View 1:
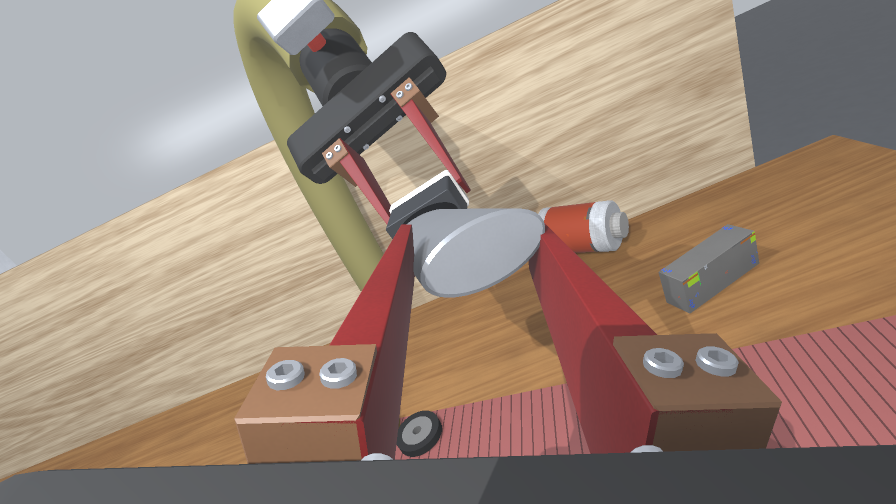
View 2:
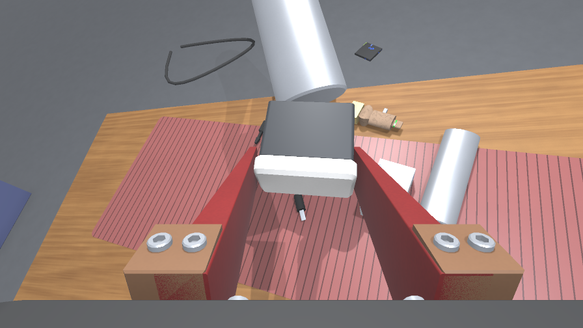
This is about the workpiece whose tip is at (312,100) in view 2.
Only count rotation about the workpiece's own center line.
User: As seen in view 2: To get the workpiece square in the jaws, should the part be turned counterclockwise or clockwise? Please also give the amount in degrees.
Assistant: 25 degrees counterclockwise

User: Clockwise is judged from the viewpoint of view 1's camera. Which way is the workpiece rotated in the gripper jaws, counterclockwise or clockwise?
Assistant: Counterclockwise
